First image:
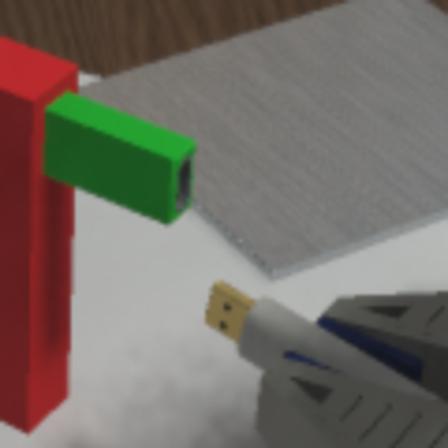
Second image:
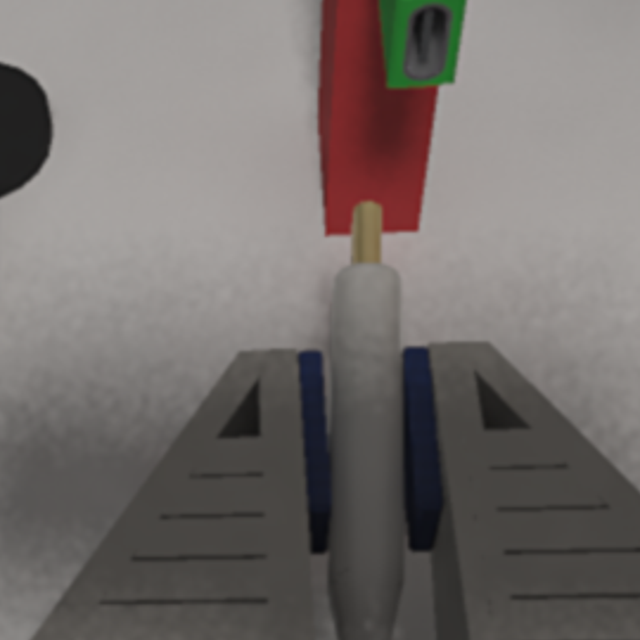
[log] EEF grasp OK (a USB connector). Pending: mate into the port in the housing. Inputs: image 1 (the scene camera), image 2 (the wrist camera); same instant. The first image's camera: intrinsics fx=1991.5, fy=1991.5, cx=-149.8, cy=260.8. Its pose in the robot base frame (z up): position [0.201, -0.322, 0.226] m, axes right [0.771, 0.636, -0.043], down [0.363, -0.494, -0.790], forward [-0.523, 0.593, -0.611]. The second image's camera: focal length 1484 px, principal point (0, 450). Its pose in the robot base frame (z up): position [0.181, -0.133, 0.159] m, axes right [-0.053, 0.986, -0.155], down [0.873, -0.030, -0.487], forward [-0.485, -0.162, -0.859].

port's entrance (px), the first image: (183, 184)
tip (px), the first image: (211, 301)
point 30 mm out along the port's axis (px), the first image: (372, 259)
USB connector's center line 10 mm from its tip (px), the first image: (269, 335)
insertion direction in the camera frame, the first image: [-0.77, -0.36, 0.52]
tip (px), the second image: (366, 223)
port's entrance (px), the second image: (427, 43)
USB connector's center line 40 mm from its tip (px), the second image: (364, 633)
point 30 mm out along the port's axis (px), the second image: (459, 323)
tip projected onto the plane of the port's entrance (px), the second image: (359, 151)
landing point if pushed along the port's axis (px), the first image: (159, 278)
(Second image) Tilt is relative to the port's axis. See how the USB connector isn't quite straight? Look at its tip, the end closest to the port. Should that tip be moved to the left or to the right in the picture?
Left
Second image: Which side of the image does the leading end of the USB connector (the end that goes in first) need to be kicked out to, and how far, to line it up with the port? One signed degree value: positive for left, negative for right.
4°
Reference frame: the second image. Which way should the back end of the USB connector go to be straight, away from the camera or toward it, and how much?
Toward the camera, 6 degrees.
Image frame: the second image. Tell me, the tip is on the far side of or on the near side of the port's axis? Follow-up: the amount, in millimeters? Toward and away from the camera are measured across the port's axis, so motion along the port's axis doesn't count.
far side, 13.3 mm
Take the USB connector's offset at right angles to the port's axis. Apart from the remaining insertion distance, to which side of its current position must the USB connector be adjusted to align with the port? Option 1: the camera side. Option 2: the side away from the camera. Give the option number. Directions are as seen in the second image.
1
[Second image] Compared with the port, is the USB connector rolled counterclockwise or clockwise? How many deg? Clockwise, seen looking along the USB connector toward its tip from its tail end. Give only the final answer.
0 degrees
